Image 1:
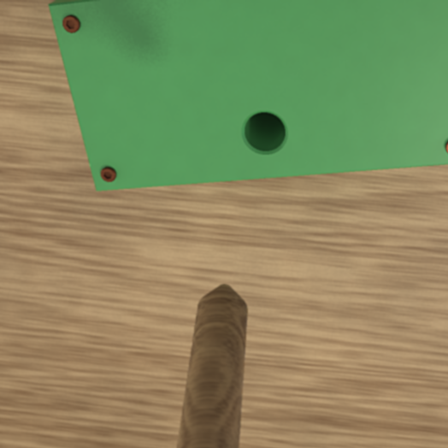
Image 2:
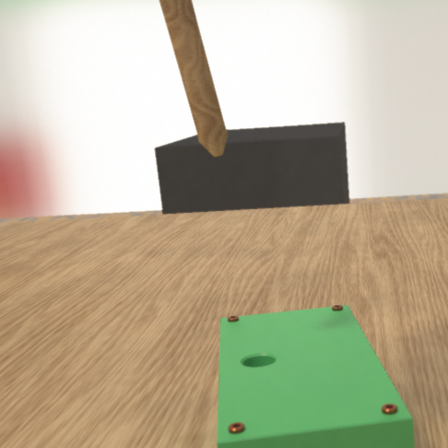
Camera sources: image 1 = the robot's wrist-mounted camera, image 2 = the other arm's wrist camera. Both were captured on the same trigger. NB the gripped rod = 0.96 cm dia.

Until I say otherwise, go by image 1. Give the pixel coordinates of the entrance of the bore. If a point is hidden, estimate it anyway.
(264, 132)

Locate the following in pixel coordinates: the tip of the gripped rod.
(224, 289)

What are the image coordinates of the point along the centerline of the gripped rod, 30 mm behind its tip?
(211, 412)

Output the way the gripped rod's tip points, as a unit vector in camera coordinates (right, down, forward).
[0.02, -0.60, 0.80]

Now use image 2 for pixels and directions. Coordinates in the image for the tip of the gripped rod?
(218, 155)

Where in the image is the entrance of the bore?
(258, 359)

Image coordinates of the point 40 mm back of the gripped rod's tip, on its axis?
(182, 26)

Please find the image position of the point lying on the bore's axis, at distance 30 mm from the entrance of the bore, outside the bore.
(250, 276)

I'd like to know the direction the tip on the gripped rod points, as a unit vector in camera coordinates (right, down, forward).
[0.21, 0.92, 0.34]

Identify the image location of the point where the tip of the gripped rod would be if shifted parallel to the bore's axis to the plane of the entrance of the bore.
(239, 361)

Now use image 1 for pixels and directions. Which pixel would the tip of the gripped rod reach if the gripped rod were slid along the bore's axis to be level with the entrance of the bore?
(264, 155)

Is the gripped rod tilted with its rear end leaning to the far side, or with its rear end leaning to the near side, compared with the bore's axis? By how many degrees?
Far side, 7°

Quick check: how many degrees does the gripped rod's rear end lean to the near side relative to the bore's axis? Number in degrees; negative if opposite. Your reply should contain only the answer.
-7

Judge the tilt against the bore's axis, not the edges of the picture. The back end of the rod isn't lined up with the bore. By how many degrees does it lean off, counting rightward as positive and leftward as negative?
+7°

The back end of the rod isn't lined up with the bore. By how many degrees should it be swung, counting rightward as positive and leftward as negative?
-7°

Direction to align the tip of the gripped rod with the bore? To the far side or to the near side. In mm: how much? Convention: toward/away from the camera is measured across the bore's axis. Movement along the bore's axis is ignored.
Near side, 6.5 mm

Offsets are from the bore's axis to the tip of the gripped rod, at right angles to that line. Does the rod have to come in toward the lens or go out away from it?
in
